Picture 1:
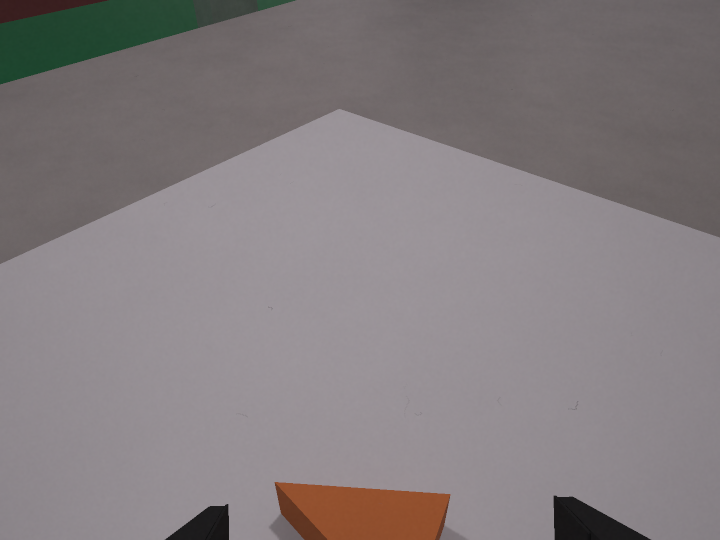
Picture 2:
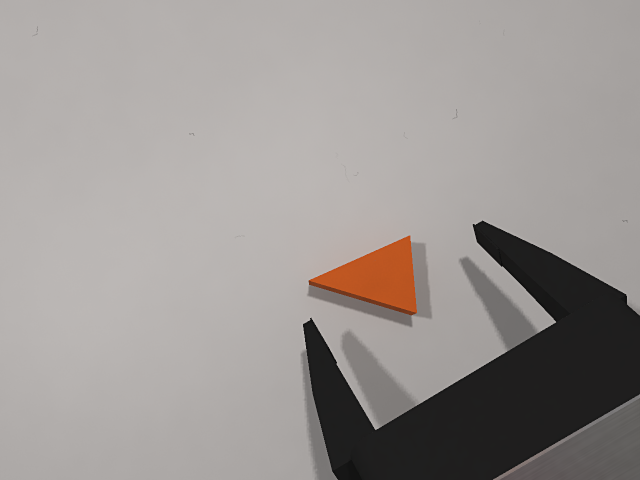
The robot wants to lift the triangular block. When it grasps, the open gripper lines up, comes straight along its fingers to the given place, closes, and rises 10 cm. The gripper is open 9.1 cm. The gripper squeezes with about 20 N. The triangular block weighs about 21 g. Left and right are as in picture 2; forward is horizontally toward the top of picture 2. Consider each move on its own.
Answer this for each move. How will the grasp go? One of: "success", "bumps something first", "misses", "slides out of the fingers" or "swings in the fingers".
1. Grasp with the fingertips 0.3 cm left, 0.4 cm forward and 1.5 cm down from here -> slides out of the fingers
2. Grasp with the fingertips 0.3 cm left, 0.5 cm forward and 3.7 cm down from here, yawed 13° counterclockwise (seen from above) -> bumps something first
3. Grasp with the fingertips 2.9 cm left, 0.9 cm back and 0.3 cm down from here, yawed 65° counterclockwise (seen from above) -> misses
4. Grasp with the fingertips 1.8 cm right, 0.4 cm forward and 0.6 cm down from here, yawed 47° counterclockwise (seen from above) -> misses
